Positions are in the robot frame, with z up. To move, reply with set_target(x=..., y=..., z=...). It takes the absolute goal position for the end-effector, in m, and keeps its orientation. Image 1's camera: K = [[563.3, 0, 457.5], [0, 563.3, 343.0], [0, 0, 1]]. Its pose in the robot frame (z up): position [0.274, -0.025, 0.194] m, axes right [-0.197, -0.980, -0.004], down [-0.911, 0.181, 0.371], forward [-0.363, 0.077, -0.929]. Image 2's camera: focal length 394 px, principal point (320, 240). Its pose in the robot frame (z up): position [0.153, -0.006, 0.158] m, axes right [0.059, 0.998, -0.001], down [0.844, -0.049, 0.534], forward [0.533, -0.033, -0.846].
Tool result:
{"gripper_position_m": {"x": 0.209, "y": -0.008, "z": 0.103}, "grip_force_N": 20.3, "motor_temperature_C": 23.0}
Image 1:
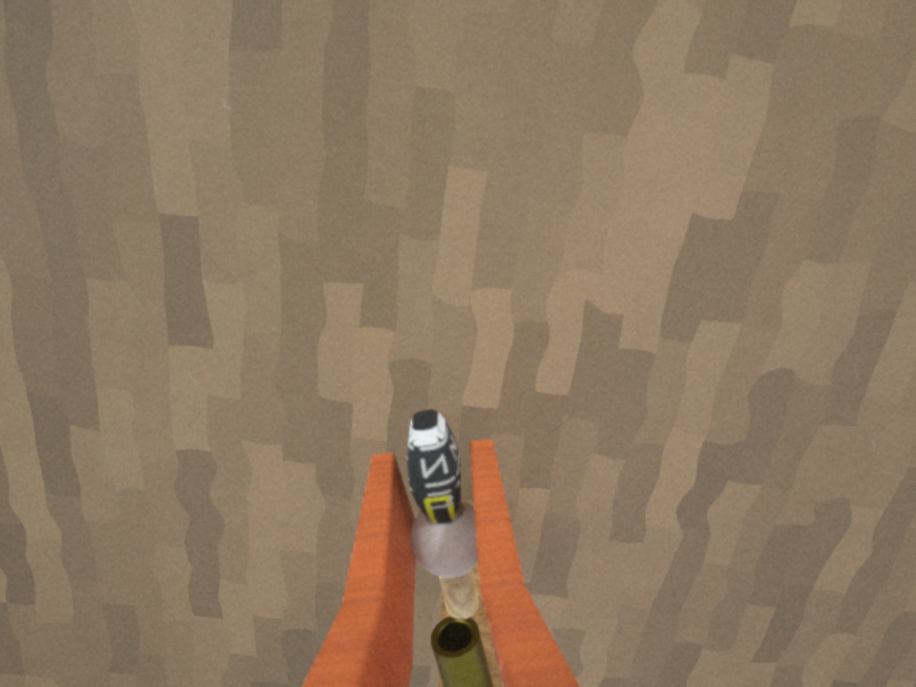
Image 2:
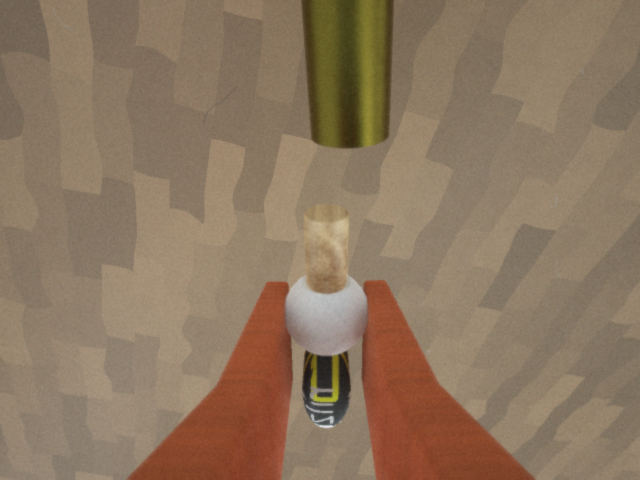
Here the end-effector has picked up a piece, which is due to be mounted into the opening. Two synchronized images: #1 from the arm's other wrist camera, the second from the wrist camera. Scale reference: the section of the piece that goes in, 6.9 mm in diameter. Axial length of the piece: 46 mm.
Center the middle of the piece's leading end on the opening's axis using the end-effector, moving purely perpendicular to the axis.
set_target(x=0.209, y=-0.004, z=0.100)
